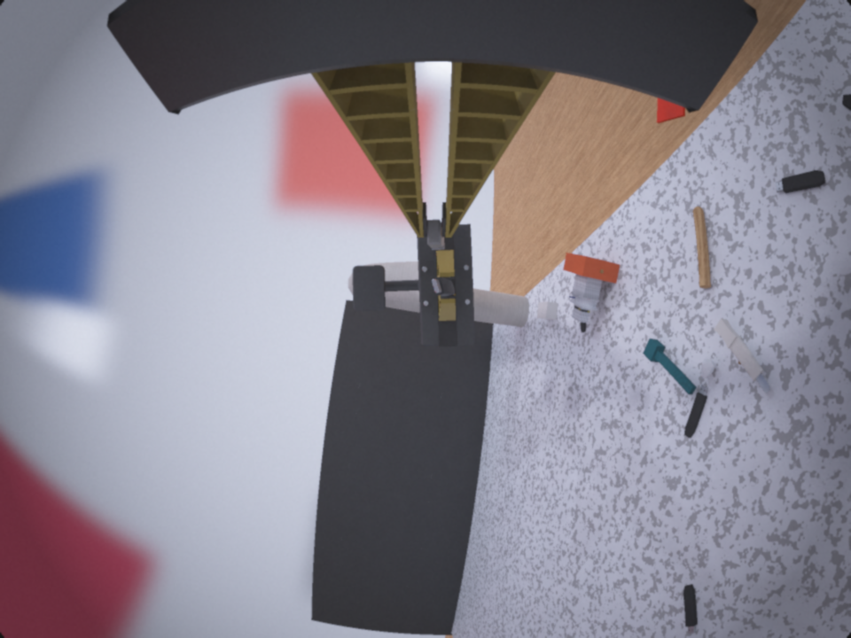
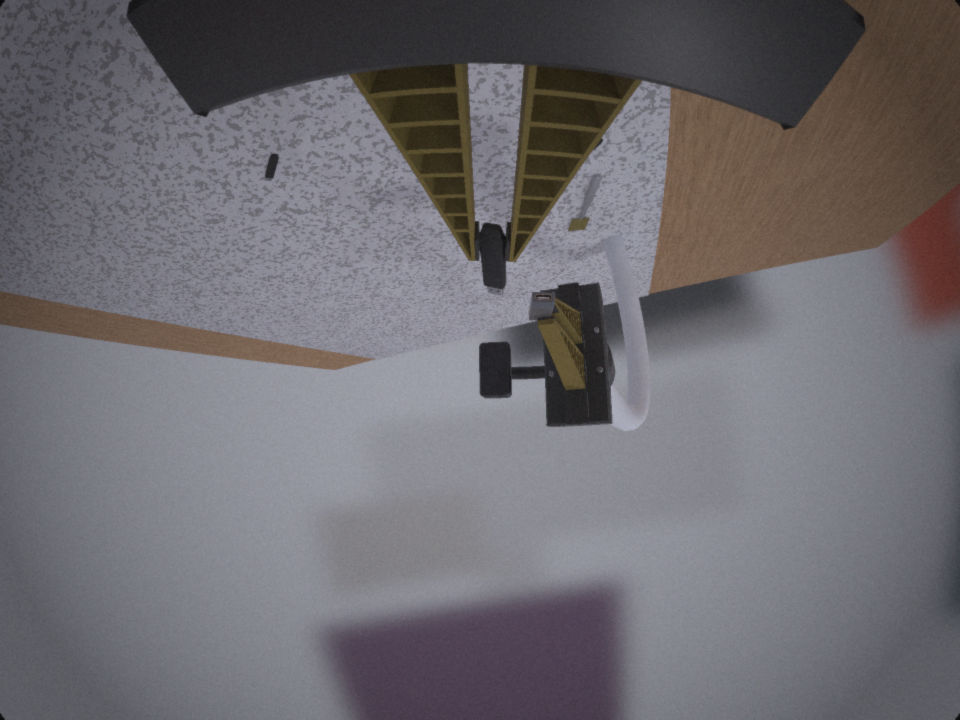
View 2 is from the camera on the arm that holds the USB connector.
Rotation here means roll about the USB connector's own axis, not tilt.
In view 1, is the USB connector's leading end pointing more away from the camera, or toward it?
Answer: toward

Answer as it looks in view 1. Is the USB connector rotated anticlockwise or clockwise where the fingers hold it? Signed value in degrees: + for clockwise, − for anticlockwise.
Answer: -15.0

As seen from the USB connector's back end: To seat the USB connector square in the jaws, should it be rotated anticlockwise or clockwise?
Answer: anticlockwise

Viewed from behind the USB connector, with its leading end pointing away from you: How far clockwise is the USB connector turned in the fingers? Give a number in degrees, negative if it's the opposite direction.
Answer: 15.0
